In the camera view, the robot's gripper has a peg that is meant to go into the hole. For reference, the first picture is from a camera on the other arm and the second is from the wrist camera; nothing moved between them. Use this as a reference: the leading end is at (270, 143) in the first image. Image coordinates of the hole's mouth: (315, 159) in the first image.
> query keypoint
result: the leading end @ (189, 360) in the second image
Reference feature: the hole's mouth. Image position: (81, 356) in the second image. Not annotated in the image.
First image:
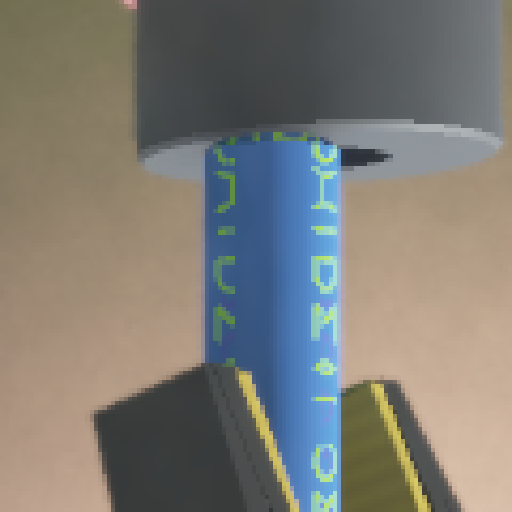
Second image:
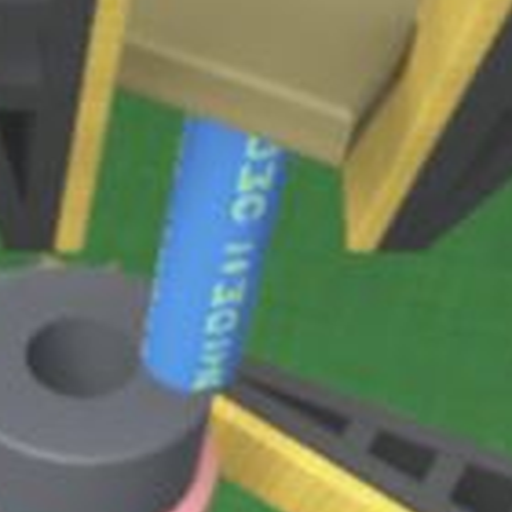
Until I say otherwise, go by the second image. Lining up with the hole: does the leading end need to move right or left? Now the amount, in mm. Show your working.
Leading end at (189, 360), hole at (81, 356)
Gap along the axis ≈ 0.2 mm
Pushed straight in, it lands at (189, 362)
Its miss has a component of 107.3 px right
Scale that way ≈ 12.23 px/mm
Offset = 107.3 / 12.23 = 8.8 mm
=> left, 8.8 mm

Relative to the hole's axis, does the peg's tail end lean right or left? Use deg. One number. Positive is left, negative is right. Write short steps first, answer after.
Leading end at (189, 360)
30 mm back along its center line: (259, 40)
If it were straight, that would be at (250, 39)
The difference has a component of 9.0 px right
At about 15.16 px/mm, that's 9.0 / 15.16 = 0.6 mm
Its tail end leans asin(0.6 / 30) = 1° that way, so its leading end points left
=> -1

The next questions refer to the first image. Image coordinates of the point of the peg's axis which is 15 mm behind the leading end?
(270, 396)

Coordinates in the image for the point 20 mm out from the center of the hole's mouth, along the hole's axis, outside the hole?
(317, 475)

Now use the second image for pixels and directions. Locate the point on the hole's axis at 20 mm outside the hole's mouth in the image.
(104, 159)

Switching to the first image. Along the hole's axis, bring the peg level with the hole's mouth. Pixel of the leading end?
(270, 139)
